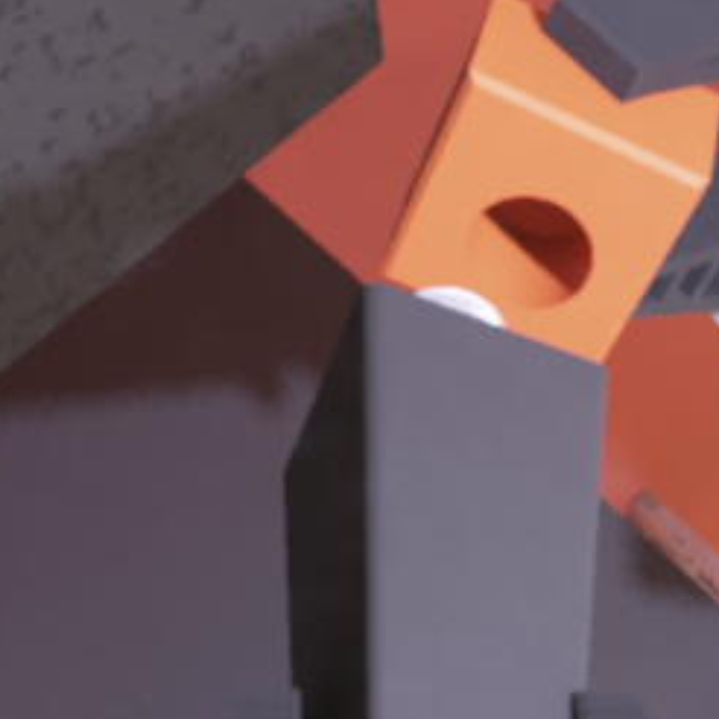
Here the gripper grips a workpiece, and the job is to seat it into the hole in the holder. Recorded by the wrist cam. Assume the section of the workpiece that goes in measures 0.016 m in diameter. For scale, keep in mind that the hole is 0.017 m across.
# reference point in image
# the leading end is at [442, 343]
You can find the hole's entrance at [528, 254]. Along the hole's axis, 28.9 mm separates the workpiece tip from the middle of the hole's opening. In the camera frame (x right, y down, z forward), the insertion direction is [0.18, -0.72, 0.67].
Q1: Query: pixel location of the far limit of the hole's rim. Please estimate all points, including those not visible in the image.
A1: [513, 306]
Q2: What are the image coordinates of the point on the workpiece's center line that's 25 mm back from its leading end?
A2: [440, 465]
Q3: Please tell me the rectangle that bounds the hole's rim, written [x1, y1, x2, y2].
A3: [464, 196, 593, 309]
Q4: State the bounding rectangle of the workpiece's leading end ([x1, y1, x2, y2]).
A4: [381, 288, 504, 396]
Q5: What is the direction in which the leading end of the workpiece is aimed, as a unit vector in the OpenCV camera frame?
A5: [0.01, -0.67, 0.74]
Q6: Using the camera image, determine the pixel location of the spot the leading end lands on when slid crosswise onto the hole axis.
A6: [493, 387]
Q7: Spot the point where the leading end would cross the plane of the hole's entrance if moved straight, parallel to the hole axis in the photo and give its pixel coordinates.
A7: [482, 211]
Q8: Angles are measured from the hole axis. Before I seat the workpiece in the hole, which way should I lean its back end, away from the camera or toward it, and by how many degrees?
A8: Away from the camera, by 7 degrees.
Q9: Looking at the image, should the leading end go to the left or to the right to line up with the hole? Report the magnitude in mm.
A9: 7.2 mm right
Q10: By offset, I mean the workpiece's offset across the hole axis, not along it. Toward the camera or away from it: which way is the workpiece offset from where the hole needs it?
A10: Toward
